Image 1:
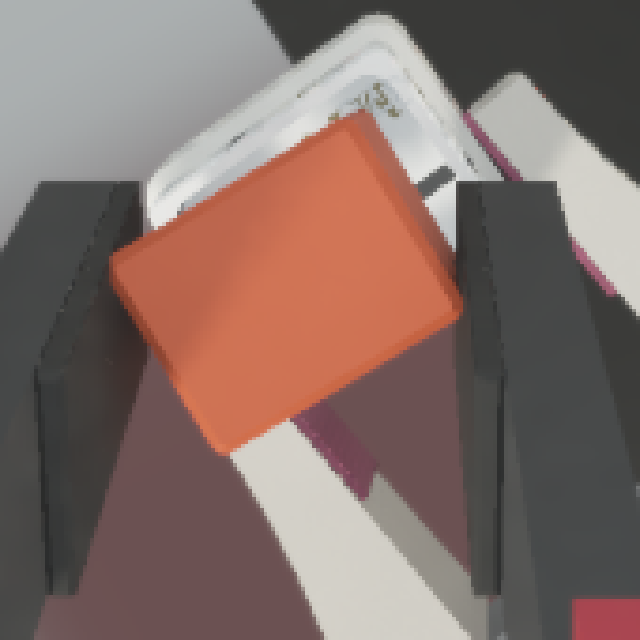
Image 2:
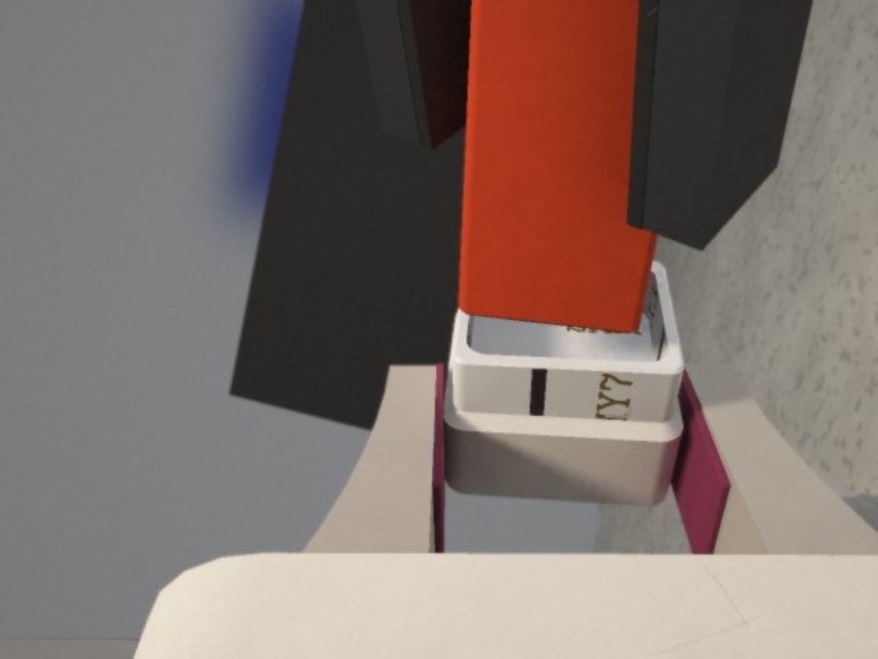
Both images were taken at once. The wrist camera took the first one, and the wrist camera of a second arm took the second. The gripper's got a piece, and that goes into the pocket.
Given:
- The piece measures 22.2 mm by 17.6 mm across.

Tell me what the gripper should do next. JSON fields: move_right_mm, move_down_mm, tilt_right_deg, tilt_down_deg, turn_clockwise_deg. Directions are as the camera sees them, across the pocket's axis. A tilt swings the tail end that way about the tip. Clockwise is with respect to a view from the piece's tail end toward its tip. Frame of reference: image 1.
{"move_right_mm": 1.6, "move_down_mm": -1.2, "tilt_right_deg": 1, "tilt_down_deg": 6, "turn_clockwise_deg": -4}
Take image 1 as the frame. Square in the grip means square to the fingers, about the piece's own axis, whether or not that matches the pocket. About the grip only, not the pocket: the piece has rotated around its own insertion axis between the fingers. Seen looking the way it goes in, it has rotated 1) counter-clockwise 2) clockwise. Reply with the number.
1
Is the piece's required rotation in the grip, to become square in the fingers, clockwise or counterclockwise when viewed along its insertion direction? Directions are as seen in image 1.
Clockwise
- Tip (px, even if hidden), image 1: x=314, y=243
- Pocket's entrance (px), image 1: x=332, y=226
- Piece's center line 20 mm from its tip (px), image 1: x=301, y=262
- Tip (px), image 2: x=550, y=290
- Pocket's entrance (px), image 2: x=565, y=306
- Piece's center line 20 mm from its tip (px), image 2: x=568, y=146
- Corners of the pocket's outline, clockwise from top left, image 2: x=475, y=259, x=653, y=265, x=671, y=363, x=464, y=353
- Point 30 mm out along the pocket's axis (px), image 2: x=584, y=90
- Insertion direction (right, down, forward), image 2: [0.04, 0.77, 0.63]
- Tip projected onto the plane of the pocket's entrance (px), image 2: x=549, y=306
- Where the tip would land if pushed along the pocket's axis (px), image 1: x=315, y=238
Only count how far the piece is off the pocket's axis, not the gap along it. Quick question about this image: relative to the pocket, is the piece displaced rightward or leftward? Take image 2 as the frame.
It's displaced leftward.
